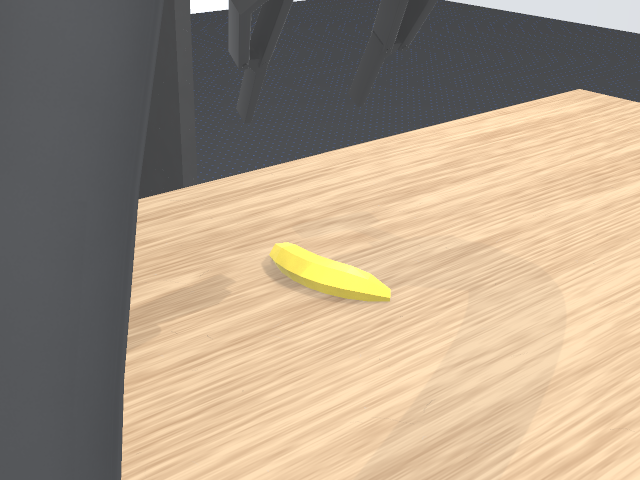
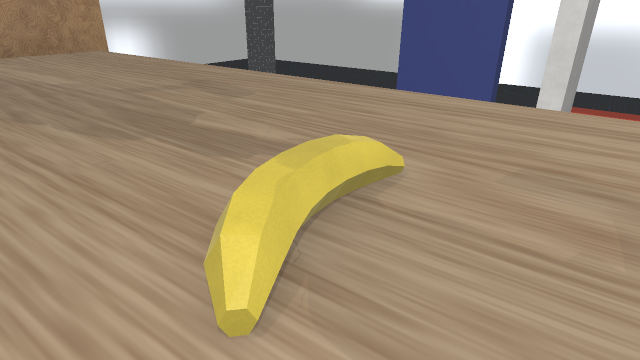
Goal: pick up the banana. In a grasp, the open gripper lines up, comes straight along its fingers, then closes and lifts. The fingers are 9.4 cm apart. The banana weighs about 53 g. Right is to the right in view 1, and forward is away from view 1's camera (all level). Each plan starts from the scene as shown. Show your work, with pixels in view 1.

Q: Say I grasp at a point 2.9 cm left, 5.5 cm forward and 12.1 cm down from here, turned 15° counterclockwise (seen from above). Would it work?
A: Open fingertips: (229, 239) and (307, 211)
Their height above the table: 3.9 cm
Way in: clear.
Between the pads: nothing. They close 2.2 cm to the side of it.
Answer: No

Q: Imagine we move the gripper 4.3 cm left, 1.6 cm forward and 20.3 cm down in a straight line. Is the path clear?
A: Path of the gripper's tip: (301, 107) to (251, 327)
Height above the table: 16.1 cm to -4.2 cm
After 14.4 cm, a finger hits the banana at (318, 260).
Answer: No.

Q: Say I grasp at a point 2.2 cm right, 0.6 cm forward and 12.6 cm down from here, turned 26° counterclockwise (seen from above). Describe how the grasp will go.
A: Open fingertips: (295, 272) and (357, 235)
Their height above the table: 3.5 cm
Way in: clear.
Between the pads: nothing. They close 0.6 cm short of it.
Answer: The fingers miss it, and close on air.

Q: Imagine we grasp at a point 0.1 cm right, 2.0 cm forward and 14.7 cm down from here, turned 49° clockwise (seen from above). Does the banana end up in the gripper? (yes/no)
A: Open fingertips: (251, 260) and (354, 276)
Their height above the table: 1.4 cm
Way in: a finger hits the banana at (350, 273).
Answer: no
